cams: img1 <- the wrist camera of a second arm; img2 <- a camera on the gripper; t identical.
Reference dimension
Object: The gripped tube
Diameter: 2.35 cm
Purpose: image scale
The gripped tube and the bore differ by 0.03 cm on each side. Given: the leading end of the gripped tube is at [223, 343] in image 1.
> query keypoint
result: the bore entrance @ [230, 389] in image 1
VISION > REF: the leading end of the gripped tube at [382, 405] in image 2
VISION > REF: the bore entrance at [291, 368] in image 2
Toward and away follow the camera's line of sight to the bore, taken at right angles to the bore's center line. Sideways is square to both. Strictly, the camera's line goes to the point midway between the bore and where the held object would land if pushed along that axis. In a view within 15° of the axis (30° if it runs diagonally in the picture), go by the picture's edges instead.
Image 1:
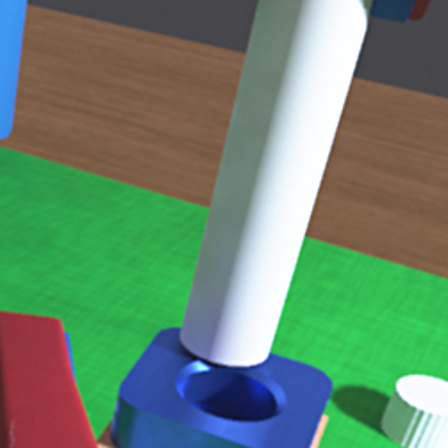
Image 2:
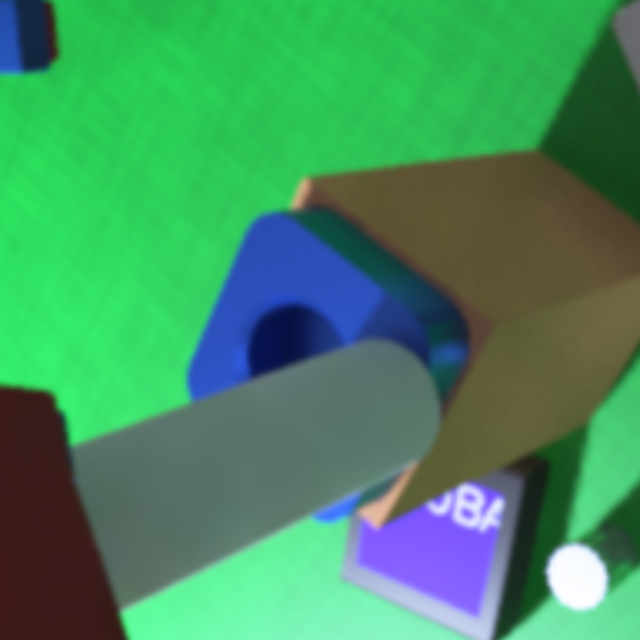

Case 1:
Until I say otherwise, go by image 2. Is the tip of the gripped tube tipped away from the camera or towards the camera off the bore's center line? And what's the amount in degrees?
2° away
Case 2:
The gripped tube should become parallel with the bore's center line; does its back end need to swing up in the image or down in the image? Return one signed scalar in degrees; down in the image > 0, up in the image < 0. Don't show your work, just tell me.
-1
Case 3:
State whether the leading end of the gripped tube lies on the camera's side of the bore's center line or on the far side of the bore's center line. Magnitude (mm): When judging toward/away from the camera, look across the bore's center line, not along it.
17.8 mm to the camera's side
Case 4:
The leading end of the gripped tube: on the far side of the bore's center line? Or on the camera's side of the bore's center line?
camera's side
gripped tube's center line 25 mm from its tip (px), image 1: [246, 257]
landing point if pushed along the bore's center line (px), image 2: [385, 403]
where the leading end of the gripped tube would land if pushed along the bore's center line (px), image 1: [222, 346]
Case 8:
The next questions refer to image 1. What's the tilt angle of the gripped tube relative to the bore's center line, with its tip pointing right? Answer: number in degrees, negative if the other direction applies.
0
